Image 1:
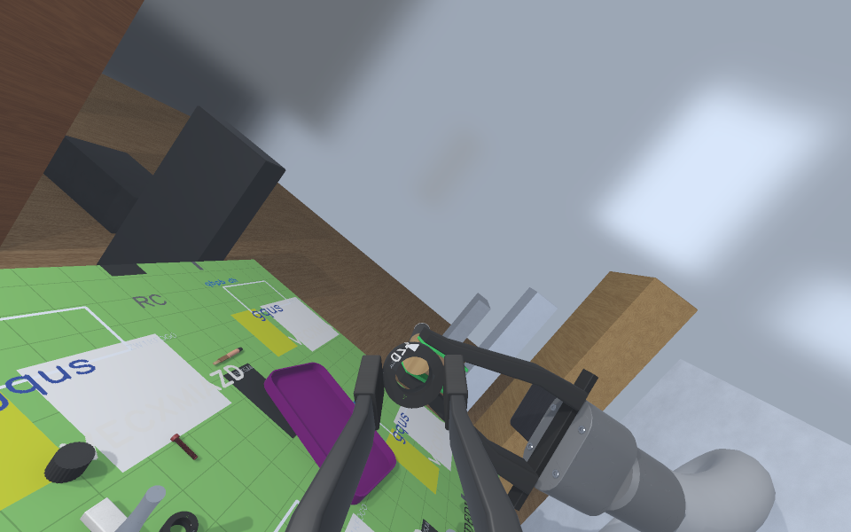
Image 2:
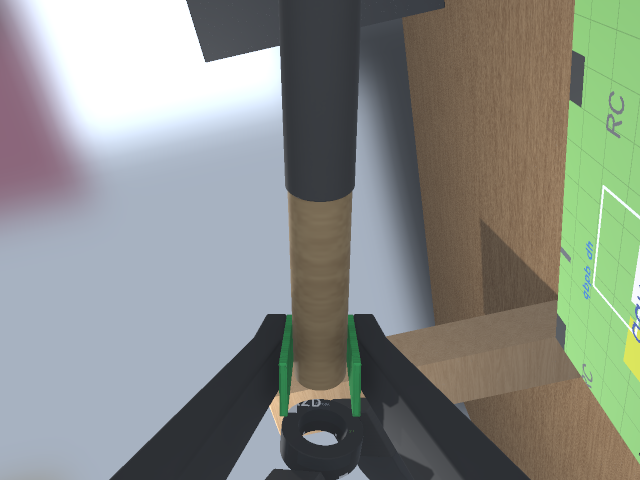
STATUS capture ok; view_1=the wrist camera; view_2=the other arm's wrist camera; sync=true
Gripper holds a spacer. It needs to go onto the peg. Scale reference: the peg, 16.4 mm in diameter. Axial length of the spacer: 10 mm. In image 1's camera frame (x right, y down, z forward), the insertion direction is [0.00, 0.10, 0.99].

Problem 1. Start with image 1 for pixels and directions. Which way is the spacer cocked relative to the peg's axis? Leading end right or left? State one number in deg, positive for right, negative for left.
-9
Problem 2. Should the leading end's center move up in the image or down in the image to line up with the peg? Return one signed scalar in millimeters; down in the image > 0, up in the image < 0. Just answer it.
0
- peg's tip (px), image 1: (417, 360)
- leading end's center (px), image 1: (411, 371)
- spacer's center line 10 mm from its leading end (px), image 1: (414, 375)
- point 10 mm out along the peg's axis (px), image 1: (416, 363)
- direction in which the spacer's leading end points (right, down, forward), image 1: [-0.16, 0.10, 0.98]
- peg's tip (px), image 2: (320, 370)
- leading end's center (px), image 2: (322, 426)
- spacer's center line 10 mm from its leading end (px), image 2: (320, 448)
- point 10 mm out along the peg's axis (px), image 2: (320, 392)
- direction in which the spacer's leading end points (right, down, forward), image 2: [0.09, -0.90, -0.42]
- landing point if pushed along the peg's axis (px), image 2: (323, 367)
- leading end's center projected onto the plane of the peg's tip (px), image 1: (414, 360)
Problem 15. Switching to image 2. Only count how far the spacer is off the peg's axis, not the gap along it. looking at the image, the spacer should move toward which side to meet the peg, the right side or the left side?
the left side
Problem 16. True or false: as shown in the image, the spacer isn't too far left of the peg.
True
